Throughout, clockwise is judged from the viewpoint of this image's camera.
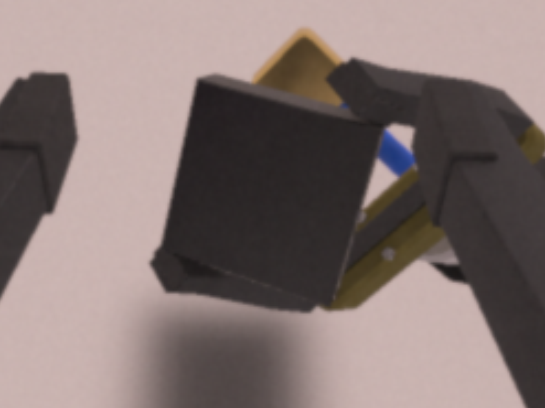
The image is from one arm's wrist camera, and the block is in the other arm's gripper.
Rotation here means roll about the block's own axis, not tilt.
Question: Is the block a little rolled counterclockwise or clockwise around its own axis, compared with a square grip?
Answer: Counterclockwise
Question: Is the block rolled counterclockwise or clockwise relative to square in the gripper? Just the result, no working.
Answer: Counterclockwise
